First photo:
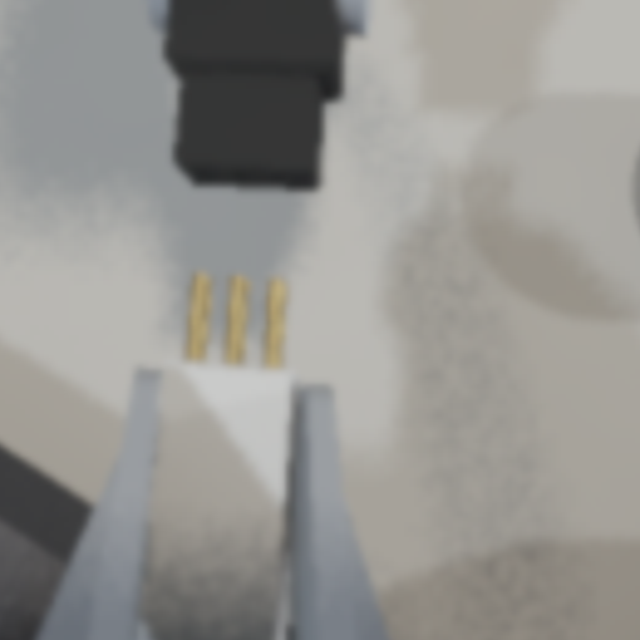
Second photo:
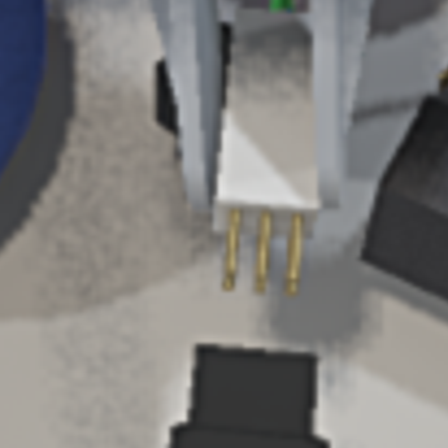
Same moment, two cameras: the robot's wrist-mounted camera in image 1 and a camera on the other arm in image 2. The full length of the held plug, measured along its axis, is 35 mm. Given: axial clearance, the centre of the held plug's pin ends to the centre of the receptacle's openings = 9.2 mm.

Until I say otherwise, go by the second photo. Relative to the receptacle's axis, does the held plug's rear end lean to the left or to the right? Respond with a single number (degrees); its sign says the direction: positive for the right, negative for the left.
0
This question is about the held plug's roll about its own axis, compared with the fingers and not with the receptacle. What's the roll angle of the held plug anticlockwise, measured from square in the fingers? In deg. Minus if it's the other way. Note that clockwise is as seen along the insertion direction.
11
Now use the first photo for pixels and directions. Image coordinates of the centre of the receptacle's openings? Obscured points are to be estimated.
(247, 179)
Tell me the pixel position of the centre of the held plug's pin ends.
(240, 278)
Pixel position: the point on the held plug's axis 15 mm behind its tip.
(227, 448)
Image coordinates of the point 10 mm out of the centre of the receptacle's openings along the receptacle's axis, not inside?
(239, 287)
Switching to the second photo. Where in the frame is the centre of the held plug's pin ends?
(260, 284)
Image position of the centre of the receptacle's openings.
(254, 362)
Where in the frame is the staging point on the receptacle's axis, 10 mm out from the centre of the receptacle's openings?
(260, 278)
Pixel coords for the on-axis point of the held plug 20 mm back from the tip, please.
(272, 132)
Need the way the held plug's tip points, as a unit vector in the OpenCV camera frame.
[-0.10, 0.87, -0.48]
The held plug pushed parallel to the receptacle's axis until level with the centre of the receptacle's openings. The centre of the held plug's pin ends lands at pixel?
(254, 362)
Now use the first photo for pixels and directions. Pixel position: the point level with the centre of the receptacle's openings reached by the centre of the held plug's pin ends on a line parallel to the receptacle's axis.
(247, 179)
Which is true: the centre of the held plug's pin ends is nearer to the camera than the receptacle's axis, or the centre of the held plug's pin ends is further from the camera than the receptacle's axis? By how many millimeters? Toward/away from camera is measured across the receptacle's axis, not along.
0 mm
